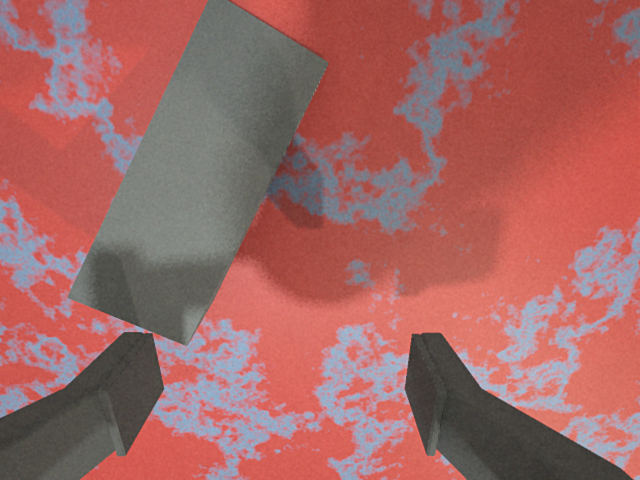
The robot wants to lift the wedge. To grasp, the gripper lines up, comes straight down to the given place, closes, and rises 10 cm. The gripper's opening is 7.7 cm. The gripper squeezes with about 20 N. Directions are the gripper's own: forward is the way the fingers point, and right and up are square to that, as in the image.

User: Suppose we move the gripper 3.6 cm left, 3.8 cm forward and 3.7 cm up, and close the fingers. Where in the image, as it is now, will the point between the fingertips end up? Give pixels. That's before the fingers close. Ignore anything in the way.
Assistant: (195, 214)

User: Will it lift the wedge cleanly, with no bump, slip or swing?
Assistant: Yes.
